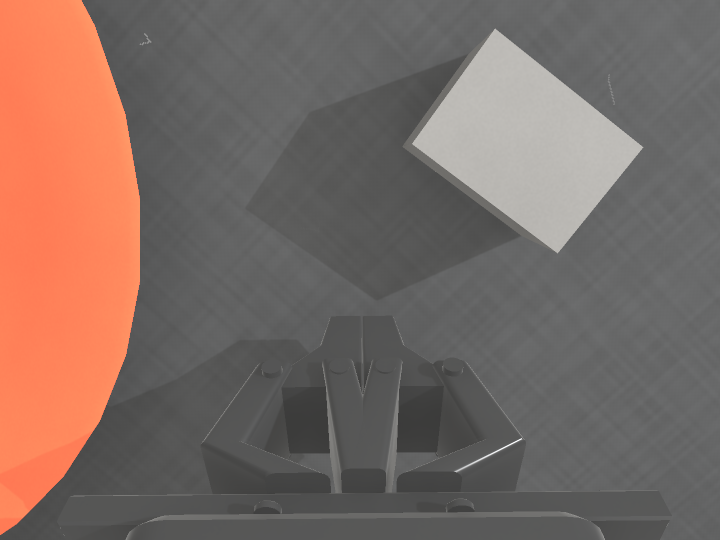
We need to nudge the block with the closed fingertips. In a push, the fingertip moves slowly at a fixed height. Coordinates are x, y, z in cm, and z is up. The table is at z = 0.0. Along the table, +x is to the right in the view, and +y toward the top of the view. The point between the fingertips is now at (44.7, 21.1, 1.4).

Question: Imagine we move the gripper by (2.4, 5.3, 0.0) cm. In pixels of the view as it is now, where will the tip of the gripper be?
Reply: (456, 149)

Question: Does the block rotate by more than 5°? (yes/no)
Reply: yes
